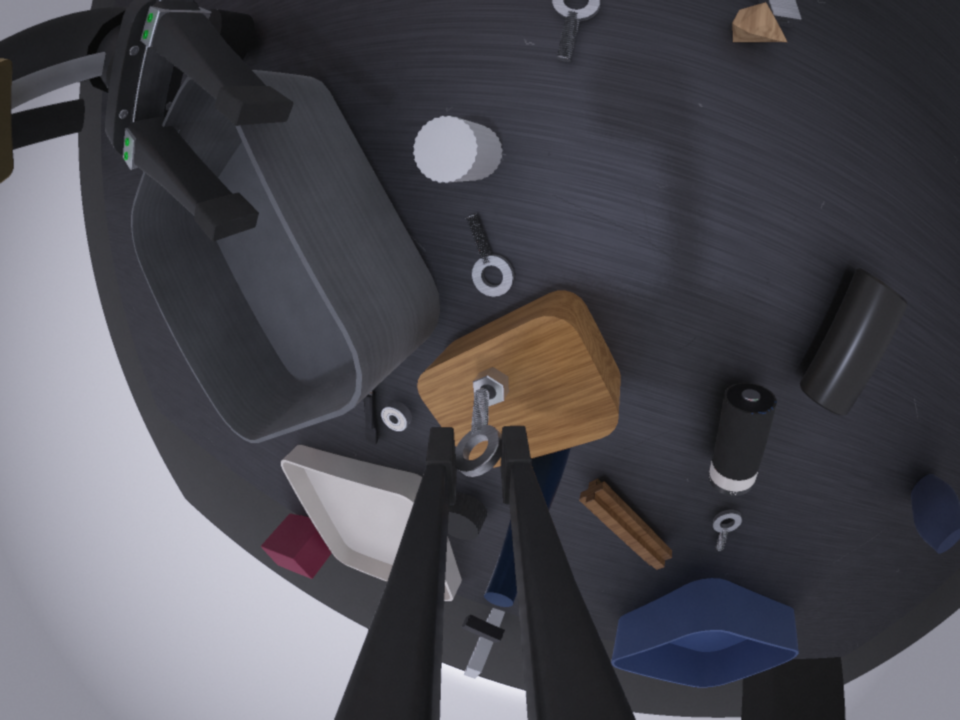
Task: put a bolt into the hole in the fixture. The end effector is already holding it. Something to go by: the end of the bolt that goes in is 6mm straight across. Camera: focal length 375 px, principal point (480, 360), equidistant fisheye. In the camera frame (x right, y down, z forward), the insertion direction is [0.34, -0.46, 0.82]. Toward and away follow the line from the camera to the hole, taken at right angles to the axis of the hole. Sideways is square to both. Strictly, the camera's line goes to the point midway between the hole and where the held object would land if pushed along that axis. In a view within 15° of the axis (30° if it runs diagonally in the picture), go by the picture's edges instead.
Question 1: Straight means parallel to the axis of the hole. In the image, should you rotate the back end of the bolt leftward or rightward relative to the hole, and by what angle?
Leftward, 19°
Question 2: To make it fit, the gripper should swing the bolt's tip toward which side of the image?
Right
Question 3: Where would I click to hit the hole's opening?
(487, 391)
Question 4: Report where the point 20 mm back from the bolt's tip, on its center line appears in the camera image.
(479, 431)
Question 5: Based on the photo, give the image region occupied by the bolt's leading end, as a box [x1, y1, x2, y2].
[474, 388, 489, 399]
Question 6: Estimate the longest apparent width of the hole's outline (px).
18 px
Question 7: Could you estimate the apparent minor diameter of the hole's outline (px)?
14 px
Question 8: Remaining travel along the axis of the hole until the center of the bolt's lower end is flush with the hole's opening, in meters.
0.003 m
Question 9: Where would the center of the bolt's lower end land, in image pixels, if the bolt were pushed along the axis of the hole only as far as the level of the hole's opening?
(484, 389)
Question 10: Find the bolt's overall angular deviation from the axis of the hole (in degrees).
19°
